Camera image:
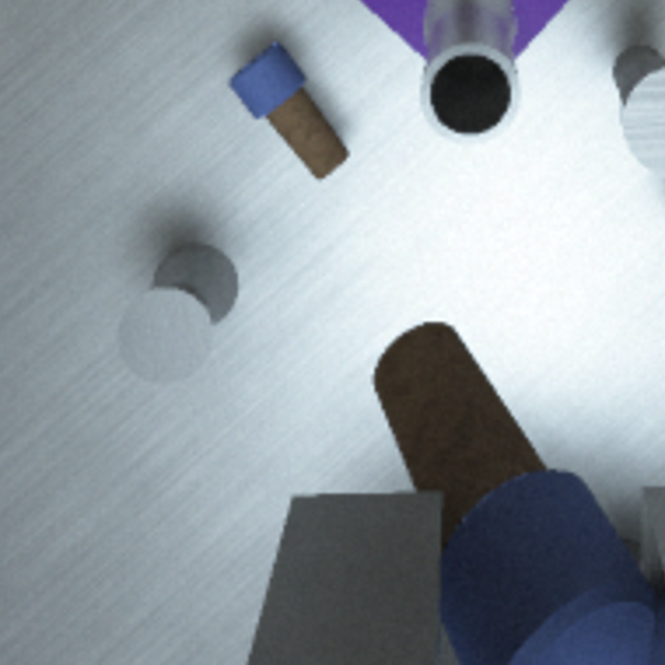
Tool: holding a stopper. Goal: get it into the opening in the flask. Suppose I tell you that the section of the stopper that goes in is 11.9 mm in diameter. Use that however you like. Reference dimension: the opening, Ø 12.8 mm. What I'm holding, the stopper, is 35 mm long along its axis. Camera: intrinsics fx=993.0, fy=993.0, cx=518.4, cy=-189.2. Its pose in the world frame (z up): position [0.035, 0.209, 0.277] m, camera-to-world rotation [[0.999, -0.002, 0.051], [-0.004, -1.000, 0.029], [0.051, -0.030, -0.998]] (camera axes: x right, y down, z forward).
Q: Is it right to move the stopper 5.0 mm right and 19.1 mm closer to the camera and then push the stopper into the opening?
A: Not yet. Tilt the stopper's tail end 26° left and 17° closer to the camera, pivoting on its tip. Then make that move, and push it straight in.

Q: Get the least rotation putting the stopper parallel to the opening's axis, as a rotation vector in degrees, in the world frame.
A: [-17, -26, 0]

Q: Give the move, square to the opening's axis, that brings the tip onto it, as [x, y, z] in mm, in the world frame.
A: [6.0, 18.7, 0.0]

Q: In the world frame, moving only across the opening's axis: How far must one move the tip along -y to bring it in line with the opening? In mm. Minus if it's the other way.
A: -18.7
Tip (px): x=418, y=363
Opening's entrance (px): x=470, y=94
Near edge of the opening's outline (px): x=472, y=53
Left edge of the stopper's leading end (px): x=373, y=379
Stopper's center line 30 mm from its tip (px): x=551, y=615

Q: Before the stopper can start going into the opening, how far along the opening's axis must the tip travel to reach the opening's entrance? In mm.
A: Unclear when looking along the axis: probably 42 to 59 mm. A look from the side would help.
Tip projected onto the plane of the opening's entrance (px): x=432, y=215
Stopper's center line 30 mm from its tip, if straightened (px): x=399, y=554
